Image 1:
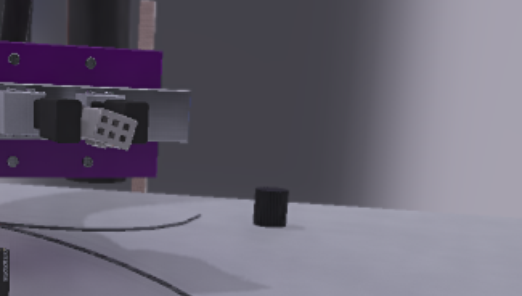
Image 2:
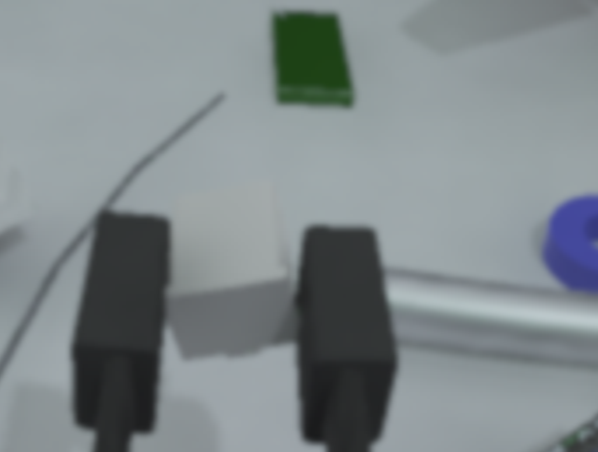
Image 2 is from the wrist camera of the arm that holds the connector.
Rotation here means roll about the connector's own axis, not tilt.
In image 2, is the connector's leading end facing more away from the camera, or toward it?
Away
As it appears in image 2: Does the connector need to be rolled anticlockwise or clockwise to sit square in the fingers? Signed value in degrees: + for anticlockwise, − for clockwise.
-16.9
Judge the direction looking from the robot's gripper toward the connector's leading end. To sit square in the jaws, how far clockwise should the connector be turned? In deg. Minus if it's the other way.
16.9
